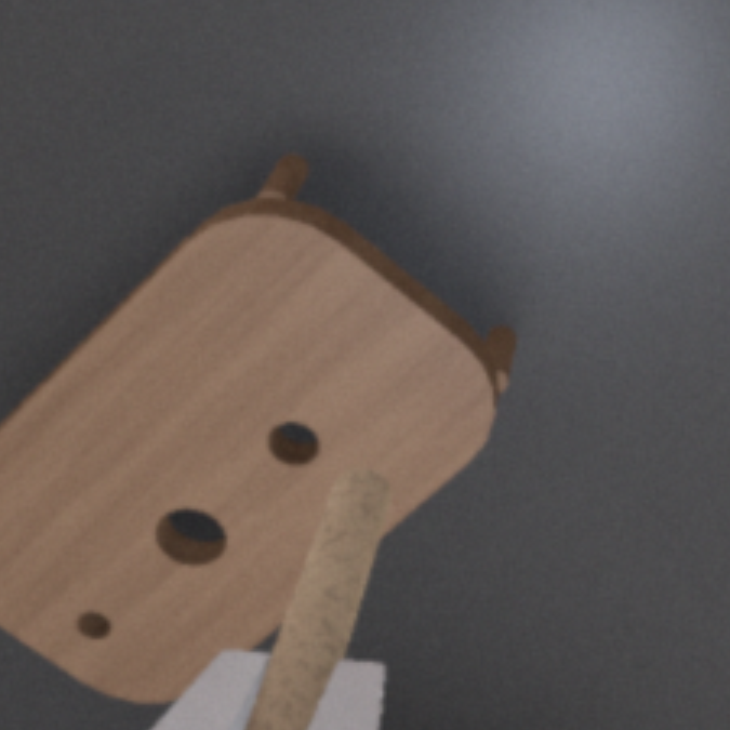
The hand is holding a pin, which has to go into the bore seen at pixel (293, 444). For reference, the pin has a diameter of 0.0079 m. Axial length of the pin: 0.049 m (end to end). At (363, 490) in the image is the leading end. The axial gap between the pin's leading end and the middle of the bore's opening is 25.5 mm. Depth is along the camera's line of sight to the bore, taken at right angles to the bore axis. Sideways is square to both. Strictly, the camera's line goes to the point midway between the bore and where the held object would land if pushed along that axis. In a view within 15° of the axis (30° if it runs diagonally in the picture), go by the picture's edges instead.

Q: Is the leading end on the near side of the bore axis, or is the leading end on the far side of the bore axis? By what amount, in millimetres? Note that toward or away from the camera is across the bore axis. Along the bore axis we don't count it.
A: Near side, 20.3 mm
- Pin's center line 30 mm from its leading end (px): (297, 686)
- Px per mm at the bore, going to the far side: 5.1
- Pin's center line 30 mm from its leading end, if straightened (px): (297, 686)
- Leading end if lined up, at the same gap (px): (238, 573)
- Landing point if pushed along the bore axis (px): (404, 367)
